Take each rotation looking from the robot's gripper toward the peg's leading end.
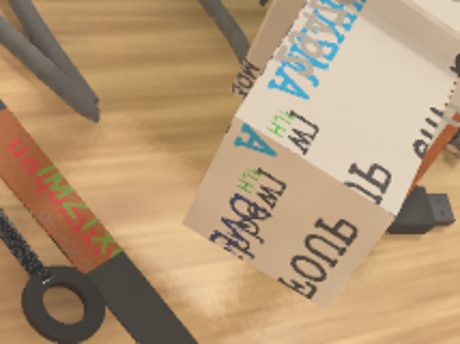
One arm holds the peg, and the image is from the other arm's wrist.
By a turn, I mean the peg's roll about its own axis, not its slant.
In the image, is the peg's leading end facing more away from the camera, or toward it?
Toward
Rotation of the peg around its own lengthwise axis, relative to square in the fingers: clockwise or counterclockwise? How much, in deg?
9° clockwise
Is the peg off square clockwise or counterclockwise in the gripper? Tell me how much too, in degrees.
9° clockwise
